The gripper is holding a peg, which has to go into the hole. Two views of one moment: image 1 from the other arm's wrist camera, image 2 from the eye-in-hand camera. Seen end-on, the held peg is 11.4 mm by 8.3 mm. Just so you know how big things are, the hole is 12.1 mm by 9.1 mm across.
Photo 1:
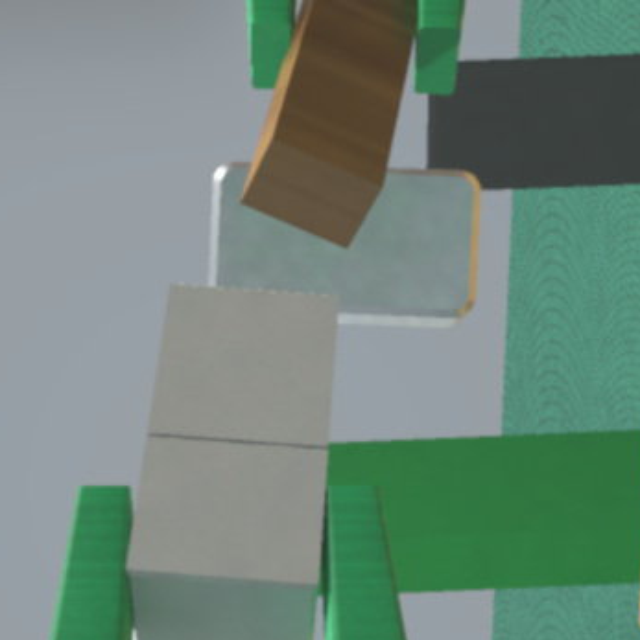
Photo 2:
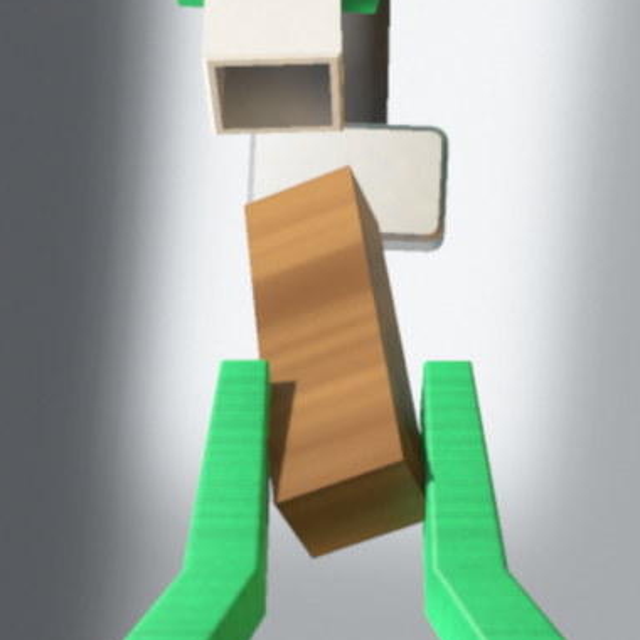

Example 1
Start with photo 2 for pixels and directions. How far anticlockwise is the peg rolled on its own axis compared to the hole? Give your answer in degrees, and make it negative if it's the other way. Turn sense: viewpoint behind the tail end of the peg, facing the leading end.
20
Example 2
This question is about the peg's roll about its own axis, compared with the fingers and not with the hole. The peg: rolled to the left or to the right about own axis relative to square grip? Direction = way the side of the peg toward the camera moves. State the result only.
Left
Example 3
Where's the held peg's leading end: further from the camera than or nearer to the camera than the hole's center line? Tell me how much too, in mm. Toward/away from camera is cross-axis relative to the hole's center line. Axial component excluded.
Nearer, 0.2 mm
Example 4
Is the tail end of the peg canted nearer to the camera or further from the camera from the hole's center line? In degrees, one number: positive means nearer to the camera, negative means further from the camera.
8
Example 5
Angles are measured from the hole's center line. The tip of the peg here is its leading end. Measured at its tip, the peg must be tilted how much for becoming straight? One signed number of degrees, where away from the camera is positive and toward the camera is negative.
-8°
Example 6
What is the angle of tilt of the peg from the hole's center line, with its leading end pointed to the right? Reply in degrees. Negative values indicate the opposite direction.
-5
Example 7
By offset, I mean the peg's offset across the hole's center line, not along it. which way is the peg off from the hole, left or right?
right
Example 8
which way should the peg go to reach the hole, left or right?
left
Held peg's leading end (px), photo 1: [310, 195]
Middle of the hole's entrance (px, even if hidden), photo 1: [253, 330]
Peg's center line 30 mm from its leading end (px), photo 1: [353, 29]
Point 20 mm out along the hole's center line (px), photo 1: [271, 171]
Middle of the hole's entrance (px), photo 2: [275, 97]
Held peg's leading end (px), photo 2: [312, 214]
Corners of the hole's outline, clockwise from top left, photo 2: [214, 66], [330, 63], [332, 126], [222, 129]
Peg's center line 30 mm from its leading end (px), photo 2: [344, 432]
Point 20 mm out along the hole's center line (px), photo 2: [273, 236]
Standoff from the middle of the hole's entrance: 17.2 mm
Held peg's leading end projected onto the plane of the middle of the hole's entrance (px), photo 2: [311, 95]
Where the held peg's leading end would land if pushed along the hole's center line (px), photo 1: [297, 333]
